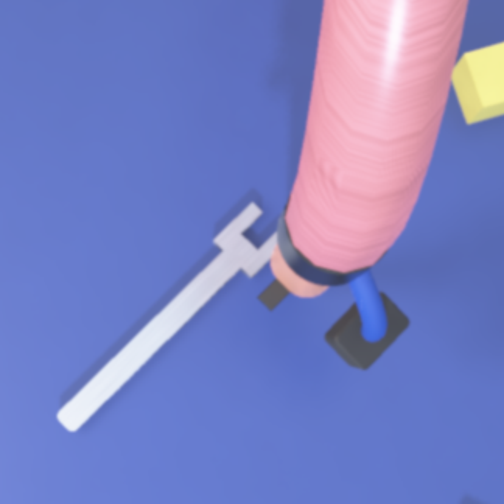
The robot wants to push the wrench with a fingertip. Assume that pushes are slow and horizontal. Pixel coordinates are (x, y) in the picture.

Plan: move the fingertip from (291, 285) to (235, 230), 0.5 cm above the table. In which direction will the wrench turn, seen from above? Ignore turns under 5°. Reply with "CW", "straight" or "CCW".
CCW
